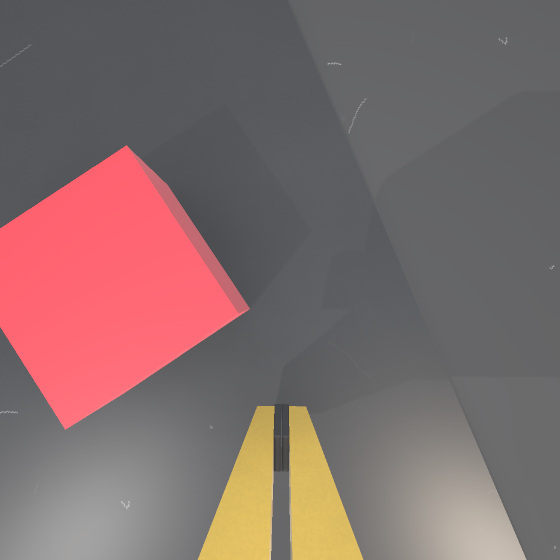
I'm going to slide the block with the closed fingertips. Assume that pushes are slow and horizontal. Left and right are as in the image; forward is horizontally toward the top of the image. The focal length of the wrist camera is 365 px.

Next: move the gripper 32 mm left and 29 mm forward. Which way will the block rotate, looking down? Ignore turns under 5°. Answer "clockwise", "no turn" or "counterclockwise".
no turn

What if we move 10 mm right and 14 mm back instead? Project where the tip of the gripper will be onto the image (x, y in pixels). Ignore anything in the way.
[315, 465]

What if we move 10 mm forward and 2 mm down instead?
[281, 386]
